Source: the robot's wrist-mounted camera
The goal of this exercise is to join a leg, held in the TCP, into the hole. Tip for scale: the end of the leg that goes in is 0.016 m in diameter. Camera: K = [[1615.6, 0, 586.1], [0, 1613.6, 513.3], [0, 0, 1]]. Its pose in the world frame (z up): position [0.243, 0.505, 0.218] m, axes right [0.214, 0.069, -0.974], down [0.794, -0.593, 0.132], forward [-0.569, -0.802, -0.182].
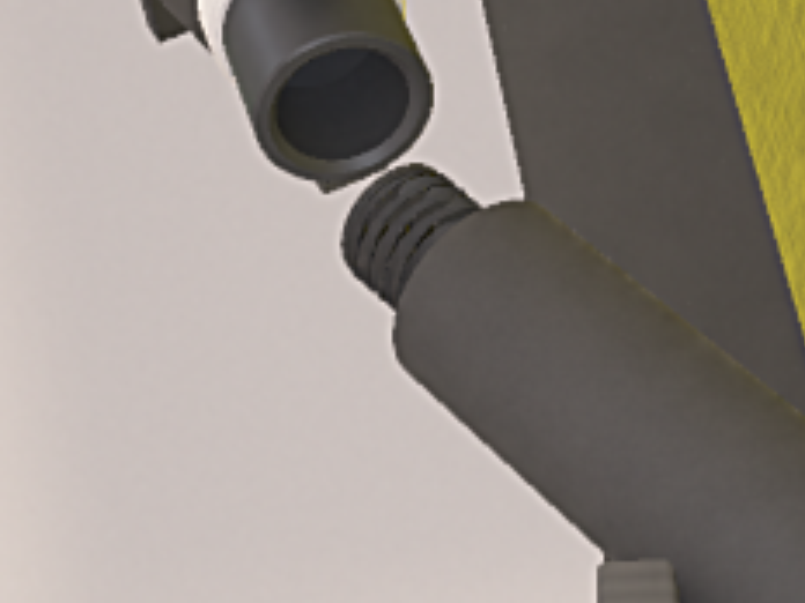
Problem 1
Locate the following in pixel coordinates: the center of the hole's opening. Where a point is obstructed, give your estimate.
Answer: [346, 112]

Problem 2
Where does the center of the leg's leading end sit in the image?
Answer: [392, 219]

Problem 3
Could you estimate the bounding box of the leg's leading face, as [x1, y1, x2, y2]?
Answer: [341, 164, 441, 273]

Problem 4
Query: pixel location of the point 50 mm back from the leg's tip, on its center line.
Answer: [687, 472]

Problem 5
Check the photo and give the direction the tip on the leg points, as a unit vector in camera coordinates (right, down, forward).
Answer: [-0.66, -0.60, 0.45]

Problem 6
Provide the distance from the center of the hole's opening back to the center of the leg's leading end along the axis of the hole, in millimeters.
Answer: 18 mm

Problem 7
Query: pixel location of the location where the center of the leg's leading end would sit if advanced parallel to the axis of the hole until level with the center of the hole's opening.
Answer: [351, 122]

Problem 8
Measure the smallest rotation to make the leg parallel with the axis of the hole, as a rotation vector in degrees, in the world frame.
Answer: [0, -21, -3]

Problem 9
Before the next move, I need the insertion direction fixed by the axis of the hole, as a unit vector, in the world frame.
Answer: [-0.99, 0.00, 0.14]

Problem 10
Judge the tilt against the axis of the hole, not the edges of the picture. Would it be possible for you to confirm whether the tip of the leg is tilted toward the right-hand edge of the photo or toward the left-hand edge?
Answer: It is tilted toward the left-hand edge.

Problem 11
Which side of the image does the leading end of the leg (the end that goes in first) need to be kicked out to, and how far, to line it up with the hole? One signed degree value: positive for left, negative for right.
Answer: -21°

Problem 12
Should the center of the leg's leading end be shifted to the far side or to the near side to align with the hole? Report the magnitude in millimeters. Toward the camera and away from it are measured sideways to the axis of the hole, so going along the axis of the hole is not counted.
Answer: Near side, 2 mm

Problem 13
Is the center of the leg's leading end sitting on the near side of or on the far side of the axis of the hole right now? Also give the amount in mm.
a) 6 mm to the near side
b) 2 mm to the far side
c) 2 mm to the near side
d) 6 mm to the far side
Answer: b
